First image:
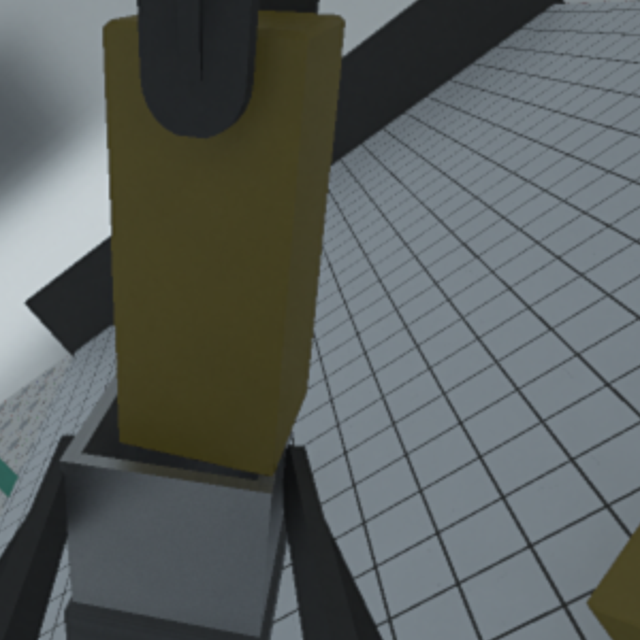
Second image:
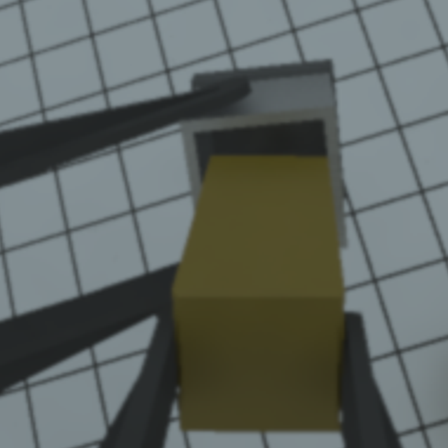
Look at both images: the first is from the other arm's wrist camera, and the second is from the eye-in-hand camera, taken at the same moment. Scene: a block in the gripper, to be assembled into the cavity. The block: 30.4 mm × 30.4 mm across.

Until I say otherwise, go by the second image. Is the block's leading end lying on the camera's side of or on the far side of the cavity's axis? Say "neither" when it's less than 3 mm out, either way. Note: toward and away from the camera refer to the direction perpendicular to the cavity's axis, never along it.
far side
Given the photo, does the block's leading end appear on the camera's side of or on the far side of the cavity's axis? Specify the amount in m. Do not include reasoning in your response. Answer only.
far side, 0.006 m
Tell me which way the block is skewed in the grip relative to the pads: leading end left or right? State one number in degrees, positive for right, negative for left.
0
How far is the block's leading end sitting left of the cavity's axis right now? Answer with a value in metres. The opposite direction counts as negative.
-0.001
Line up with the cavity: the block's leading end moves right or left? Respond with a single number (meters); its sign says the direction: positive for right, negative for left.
-0.001
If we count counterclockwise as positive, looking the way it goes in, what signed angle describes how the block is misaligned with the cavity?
-6°
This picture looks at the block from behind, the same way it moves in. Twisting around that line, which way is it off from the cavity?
Clockwise.
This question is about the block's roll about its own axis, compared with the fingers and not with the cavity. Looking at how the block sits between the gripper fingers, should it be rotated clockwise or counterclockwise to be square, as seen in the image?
Clockwise
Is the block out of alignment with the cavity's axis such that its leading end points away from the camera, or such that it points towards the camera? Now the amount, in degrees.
0°
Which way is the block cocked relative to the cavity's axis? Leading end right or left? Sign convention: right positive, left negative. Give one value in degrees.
0
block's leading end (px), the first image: (218, 420)
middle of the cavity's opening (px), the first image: (188, 416)
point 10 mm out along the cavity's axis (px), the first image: (189, 375)
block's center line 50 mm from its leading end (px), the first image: (227, 181)
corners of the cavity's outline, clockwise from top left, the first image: (134, 366), (281, 385), (257, 480), (80, 453)
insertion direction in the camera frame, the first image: [-0.02, 0.88, 0.48]
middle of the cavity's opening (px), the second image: (266, 187)
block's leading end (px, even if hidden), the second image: (269, 209)
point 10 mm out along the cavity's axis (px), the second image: (265, 200)
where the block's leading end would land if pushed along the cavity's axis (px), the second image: (269, 208)
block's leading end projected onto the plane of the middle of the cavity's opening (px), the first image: (218, 420)
